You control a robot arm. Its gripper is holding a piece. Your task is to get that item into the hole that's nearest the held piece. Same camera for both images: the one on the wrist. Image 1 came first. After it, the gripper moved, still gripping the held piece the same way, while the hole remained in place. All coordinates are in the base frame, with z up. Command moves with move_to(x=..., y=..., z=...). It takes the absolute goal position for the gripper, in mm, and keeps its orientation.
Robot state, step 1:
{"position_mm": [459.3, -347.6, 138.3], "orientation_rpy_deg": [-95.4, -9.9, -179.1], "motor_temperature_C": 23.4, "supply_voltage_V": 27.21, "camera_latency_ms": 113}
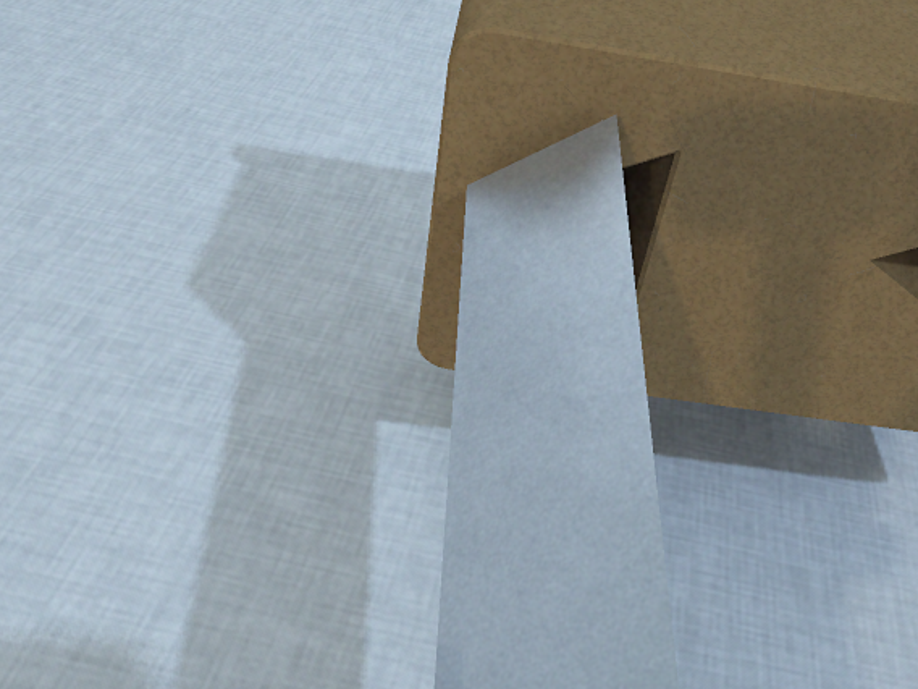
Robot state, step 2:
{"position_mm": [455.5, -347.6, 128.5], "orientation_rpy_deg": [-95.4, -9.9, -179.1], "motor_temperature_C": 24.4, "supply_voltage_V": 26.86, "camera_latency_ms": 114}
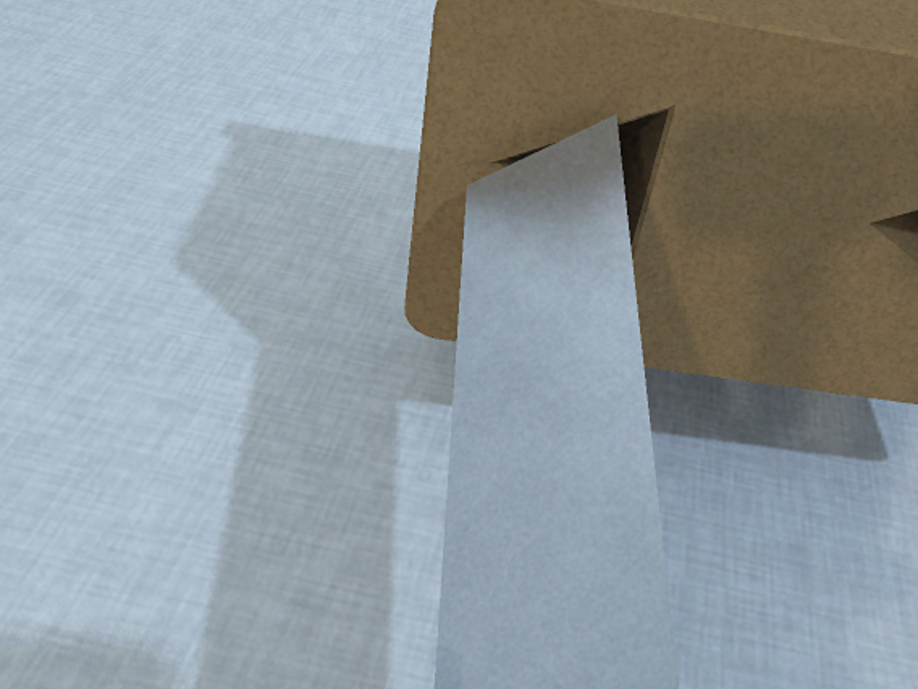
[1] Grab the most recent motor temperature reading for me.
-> 24.4 C
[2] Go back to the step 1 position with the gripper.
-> move_to(x=459.3, y=-347.6, z=138.3)
